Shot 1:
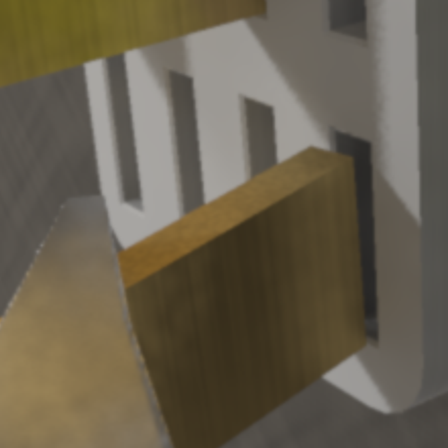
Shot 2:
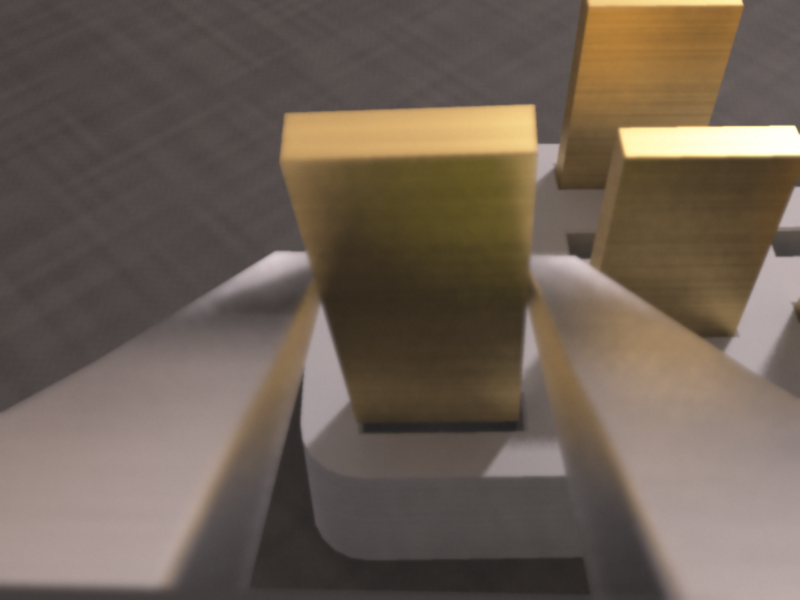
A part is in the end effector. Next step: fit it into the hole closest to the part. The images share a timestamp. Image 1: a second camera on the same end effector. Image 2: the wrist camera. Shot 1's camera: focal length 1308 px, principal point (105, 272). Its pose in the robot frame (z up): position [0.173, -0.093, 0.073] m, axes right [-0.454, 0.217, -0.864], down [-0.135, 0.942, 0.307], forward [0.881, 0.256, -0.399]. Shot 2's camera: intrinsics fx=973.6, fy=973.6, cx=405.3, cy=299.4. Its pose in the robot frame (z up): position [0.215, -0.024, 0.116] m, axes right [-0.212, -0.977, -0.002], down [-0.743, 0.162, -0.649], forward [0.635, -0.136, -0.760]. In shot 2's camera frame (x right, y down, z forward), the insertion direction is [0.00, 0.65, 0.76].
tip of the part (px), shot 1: (340, 247)
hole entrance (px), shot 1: (354, 239)
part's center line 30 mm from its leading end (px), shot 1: (163, 358)
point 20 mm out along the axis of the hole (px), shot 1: (219, 289)
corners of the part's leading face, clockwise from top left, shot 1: (312, 144), (354, 156), (367, 345), (328, 328)
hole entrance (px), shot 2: (442, 413)
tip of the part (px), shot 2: (437, 404)
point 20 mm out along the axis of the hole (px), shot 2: (445, 338)
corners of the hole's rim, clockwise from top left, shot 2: (361, 397), (521, 395), (525, 429), (361, 431)
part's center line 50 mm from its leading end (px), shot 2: (419, 235)
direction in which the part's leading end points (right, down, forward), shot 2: [0.07, 0.50, 0.86]
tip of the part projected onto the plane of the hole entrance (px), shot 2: (437, 409)
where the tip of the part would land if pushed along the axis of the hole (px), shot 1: (350, 243)

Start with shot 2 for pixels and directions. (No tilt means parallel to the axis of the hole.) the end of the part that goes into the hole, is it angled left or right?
right

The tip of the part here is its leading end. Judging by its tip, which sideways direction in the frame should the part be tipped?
Left

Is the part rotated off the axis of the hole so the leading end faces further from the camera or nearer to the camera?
further

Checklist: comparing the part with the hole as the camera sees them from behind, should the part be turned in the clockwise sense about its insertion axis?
No

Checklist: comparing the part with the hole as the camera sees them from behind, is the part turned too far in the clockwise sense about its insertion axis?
Yes

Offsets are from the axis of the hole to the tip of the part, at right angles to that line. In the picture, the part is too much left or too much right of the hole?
Too much left

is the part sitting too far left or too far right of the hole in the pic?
too far left

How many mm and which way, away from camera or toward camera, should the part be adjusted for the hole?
0.7 mm toward the camera.

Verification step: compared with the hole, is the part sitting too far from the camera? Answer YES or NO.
YES
